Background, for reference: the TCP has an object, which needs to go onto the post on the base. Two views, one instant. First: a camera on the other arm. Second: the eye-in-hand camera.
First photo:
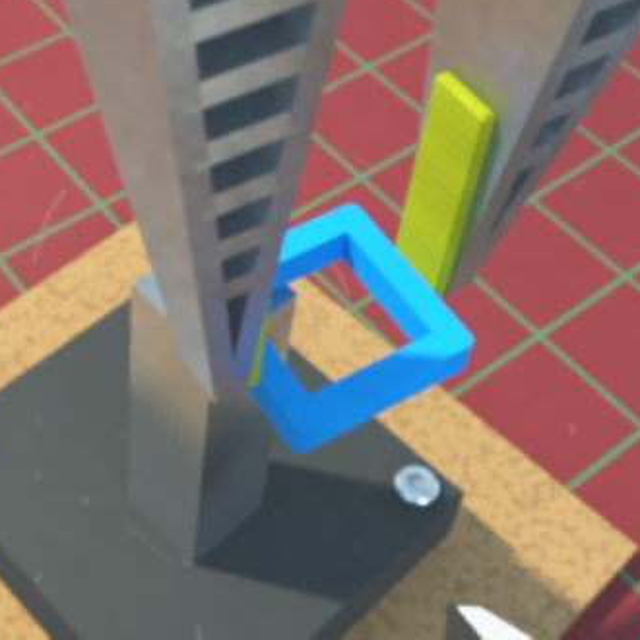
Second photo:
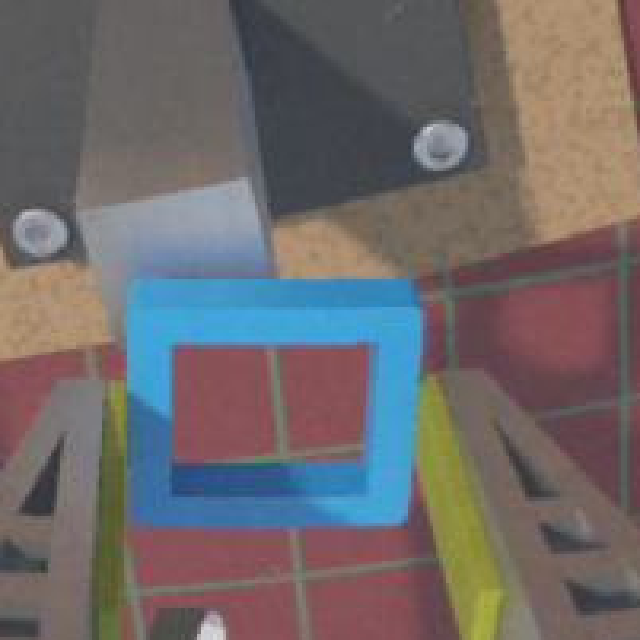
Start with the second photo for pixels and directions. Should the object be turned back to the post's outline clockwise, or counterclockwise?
counterclockwise
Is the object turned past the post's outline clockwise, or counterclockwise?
clockwise
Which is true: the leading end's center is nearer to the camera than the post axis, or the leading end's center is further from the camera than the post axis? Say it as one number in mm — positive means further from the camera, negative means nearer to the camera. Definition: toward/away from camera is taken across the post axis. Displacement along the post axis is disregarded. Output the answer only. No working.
13.0
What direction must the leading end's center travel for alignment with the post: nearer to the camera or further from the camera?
Nearer
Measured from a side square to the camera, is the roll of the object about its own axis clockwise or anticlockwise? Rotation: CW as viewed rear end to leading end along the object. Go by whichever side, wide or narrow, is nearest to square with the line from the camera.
Clockwise
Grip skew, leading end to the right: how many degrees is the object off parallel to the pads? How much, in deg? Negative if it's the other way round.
2
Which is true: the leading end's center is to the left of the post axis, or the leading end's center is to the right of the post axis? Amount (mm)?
Right, 6.6 mm
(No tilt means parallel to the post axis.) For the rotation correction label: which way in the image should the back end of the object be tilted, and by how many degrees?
Right, 2°
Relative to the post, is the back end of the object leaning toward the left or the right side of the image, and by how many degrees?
Toward the left side, 2 degrees
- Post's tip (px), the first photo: (214, 289)
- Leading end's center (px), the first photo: (324, 335)
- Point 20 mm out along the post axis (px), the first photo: (224, 178)
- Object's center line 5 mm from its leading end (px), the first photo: (328, 310)
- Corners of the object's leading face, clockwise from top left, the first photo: (186, 303), (349, 228), (468, 368), (295, 458)
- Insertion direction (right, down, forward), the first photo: [-0.01, 0.69, 0.73]
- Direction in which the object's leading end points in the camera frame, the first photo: [0.02, 0.67, 0.75]
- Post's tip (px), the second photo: (181, 267)
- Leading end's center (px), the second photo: (270, 389)
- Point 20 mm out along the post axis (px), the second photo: (185, 400)
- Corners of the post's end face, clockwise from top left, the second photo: (75, 212), (248, 177), (284, 318), (117, 351)
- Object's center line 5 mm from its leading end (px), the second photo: (271, 421)
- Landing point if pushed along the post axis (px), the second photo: (269, 384)
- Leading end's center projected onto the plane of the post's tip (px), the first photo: (323, 338)
